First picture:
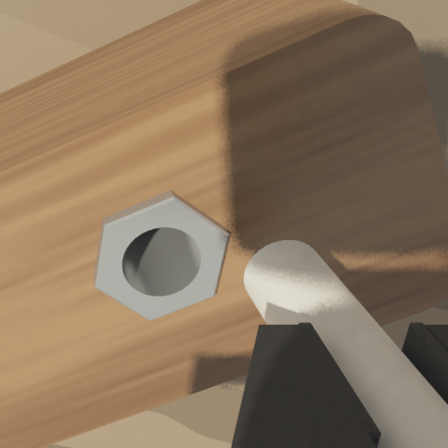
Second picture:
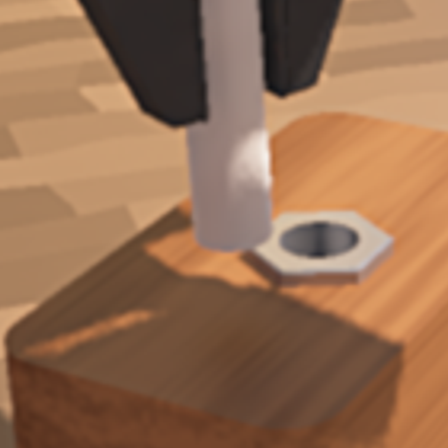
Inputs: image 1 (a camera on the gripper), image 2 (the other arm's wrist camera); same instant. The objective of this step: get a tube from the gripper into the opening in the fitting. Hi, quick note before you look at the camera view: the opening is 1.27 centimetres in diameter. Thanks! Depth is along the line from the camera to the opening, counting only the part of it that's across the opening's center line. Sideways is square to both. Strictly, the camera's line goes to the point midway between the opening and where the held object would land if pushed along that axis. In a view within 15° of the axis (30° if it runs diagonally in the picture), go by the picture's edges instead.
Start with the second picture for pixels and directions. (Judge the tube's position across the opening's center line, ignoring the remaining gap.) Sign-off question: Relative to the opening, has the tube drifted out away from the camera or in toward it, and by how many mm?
In toward the camera, 10.9 mm
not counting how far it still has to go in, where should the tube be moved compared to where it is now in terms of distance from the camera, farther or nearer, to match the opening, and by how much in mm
farther, 10.9 mm
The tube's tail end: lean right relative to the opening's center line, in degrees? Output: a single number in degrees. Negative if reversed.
-1
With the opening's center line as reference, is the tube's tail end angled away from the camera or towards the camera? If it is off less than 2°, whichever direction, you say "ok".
ok
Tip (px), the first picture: [282, 273]
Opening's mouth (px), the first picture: [161, 262]
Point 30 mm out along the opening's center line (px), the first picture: [208, 381]
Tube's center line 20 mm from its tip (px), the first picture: [341, 354]
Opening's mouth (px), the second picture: [318, 239]
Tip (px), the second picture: [233, 233]
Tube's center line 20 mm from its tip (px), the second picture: [224, 108]
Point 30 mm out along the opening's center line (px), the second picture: [313, 57]
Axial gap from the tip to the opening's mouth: 7.2 mm
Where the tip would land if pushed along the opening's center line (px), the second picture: [235, 276]
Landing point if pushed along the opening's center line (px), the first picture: [266, 251]
